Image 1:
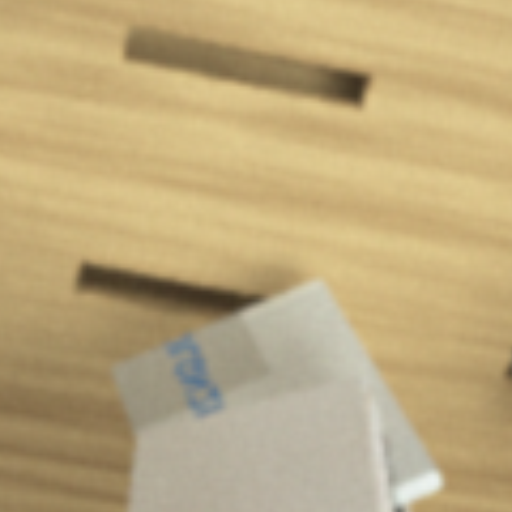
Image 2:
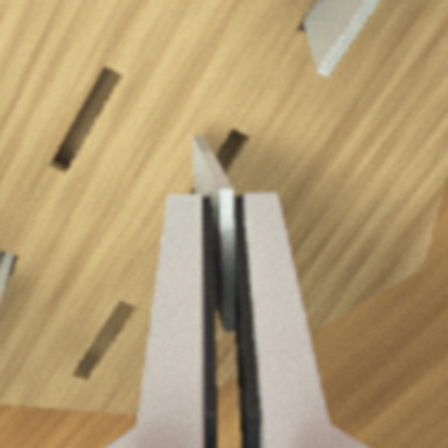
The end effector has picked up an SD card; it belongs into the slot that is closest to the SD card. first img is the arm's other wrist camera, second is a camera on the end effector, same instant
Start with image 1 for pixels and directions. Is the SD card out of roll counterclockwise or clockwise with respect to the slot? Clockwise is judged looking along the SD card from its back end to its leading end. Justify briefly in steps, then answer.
Across its leading end, its midline runs from (113, 373) to (322, 284)
Matched to the slot, that would run from (109, 325) to (322, 331)
So it's rolled about 30° counterclockwise
Answer: Counterclockwise
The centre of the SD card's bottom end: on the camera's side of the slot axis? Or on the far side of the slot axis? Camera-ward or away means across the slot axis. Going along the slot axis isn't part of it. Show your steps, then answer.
Image 1: leading end at (218, 328), slot at (190, 300)
Image 2: leading end at (199, 195), slot at (209, 180)
Let g be the gap along the axis, d the offset away from image 1's camera, and s the offset to the right in image 1
s ≈ 3.2 mm
In image 1 it looks 2.9 mm out along the axis: 0.51 g + 0.86 d - 0.02 s = 2.9
In image 2 it looks -2.0 mm across the axis (right is positive): 0.94 d + 0.34 s = -2.0
Solving: g = 11.4 mm, d = -3.3 mm
Answer: Camera's side
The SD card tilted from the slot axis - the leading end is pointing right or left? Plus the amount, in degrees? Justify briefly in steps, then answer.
Leading end at (218, 328)
10 mm back along its center line: (245, 385)
If it were straight, that would be at (217, 381)
The difference has a component of 28.6 px right
At about 10.01 px/mm, that's 28.6 / 10.01 = 2.9 mm
Its back end leans asin(2.9 / 10) = 17° that way, so its leading end points left
Answer: 17° left
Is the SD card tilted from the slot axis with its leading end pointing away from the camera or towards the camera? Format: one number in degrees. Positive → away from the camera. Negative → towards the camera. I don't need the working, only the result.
-3
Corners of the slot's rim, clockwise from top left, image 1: (81, 262), (306, 306), (298, 336), (75, 293)
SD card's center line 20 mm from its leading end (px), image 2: (216, 233)
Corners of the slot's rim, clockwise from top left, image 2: (232, 129), (249, 137), (188, 229), (172, 221)
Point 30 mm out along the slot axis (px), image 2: (211, 274)
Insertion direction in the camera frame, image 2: [0.00, -0.44, 0.90]
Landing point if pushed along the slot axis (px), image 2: (199, 164)
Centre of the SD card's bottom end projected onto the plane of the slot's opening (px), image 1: (219, 275)
